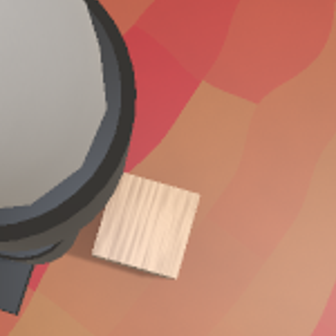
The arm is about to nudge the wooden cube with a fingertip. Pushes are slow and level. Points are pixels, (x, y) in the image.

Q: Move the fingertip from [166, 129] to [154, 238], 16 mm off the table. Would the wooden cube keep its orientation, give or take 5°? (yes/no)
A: no
